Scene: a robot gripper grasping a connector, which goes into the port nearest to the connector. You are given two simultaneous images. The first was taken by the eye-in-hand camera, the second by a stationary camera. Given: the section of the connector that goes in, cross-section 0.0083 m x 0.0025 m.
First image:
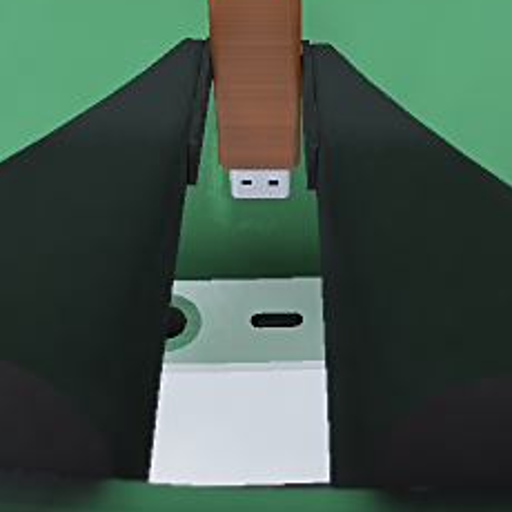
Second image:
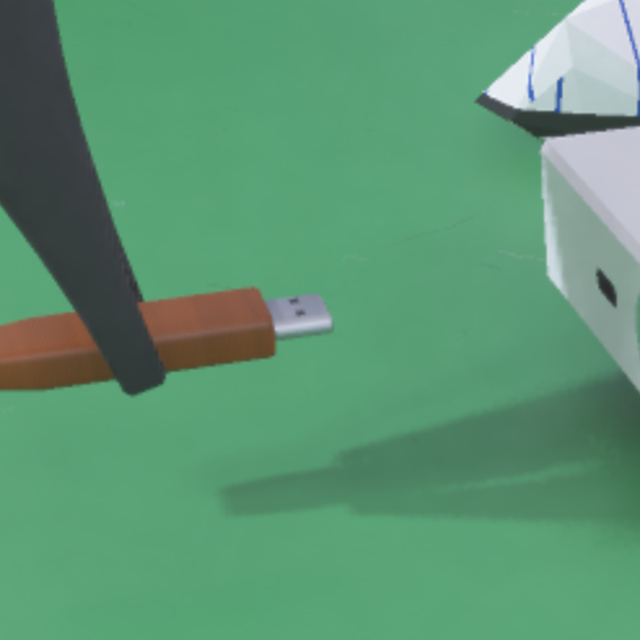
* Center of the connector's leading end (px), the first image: (260, 192)
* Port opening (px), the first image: (276, 320)
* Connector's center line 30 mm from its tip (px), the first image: (255, 18)
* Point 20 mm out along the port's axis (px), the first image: (275, 244)
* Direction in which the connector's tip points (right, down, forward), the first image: [0.02, 0.77, 0.64]
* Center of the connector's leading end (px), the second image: (326, 312)
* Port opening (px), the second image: (606, 287)
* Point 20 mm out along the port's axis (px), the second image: (445, 310)
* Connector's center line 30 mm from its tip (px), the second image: (68, 349)
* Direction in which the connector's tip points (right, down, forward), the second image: [0.95, -0.17, 0.27]
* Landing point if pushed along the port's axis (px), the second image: (610, 272)
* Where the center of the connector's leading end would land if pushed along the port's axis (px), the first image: (265, 333)
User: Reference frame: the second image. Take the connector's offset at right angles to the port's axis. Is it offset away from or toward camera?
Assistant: Toward
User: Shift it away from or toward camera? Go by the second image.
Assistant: Away
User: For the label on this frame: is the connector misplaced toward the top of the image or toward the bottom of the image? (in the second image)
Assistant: Top
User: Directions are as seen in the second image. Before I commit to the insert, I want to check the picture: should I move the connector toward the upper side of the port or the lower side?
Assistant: Move it toward the lower side in the picture.
